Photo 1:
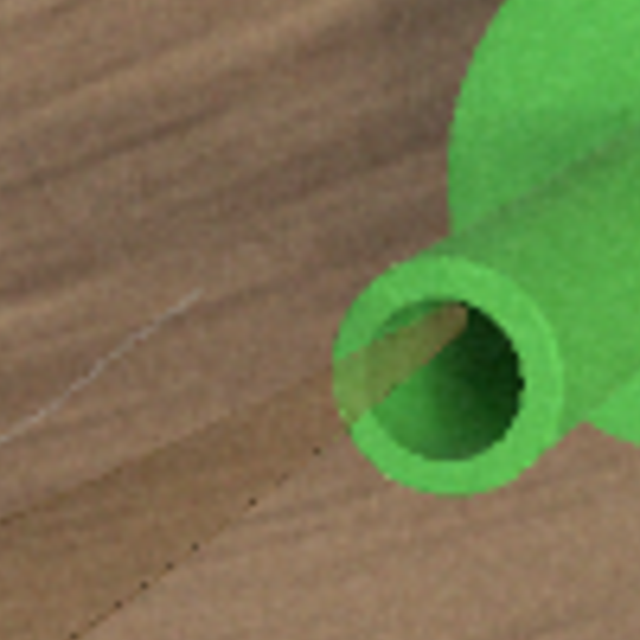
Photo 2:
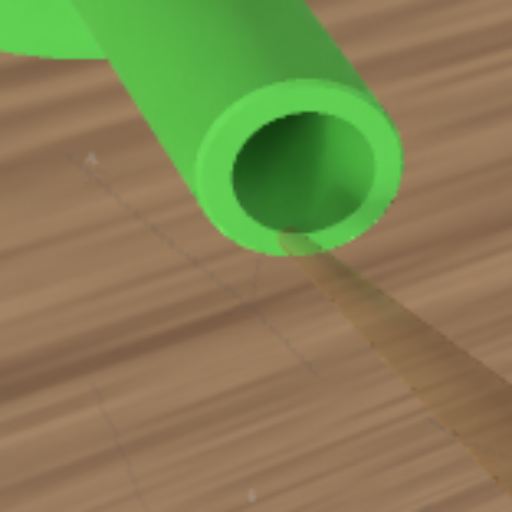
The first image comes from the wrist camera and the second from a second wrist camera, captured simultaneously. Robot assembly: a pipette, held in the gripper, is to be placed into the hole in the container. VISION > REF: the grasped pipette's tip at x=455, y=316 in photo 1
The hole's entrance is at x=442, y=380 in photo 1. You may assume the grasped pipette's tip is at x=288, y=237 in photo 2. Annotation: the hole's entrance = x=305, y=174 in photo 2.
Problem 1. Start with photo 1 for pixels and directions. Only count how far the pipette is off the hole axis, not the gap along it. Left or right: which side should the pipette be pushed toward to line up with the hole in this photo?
left

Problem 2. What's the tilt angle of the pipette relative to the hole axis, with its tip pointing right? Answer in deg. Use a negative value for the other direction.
+8

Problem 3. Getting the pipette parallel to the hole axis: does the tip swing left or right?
Left

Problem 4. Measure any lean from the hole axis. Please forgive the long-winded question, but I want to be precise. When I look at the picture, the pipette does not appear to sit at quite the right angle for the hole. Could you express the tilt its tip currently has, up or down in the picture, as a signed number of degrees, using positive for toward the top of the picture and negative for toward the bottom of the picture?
+8°

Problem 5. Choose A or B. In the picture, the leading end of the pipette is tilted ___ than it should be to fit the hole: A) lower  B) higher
B

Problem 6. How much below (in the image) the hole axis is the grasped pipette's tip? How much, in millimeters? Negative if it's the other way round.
-5.0
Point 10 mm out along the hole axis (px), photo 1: x=373, y=427
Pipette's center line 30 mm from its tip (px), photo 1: x=148, y=515
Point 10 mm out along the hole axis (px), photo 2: x=357, y=250
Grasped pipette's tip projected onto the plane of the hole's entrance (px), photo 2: x=280, y=226
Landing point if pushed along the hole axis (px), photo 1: x=464, y=310
